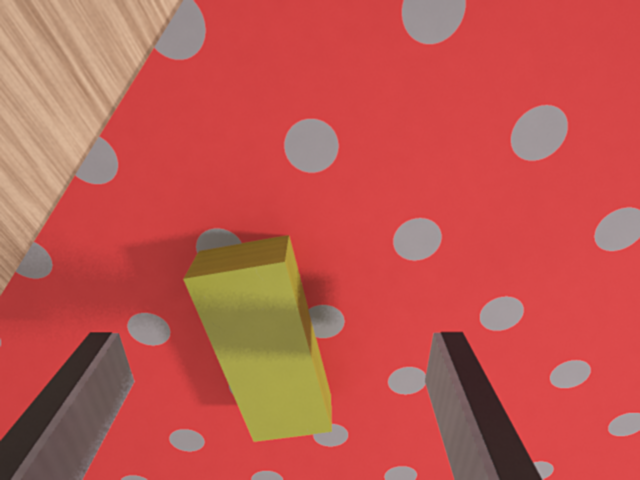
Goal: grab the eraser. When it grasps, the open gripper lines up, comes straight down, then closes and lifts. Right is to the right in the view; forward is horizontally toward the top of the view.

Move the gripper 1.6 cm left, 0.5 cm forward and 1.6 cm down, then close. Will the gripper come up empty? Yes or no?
No

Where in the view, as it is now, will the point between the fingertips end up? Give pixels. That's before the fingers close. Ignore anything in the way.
(221, 298)

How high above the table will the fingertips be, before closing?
0.5 cm
